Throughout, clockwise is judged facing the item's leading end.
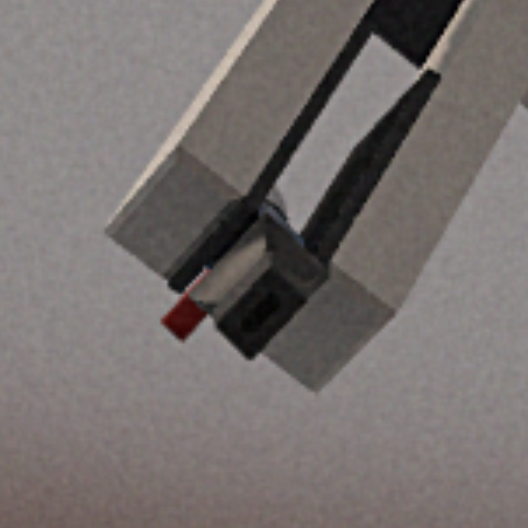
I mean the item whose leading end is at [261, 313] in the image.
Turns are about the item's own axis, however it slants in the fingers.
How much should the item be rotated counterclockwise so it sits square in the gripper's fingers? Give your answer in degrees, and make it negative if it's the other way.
6
